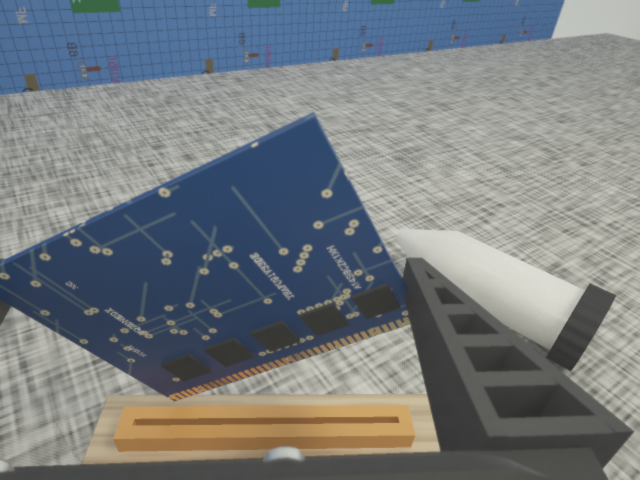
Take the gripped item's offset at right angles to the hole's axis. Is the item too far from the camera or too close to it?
Too far from the camera, by 5.1 mm.

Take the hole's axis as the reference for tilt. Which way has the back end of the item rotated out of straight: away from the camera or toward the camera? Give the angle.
Toward the camera, 10°

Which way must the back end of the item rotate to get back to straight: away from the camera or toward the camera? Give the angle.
Away from the camera, 10°

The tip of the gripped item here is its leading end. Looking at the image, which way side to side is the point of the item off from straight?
Right

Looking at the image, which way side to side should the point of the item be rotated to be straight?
Left

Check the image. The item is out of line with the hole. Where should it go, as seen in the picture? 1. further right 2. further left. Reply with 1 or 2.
2
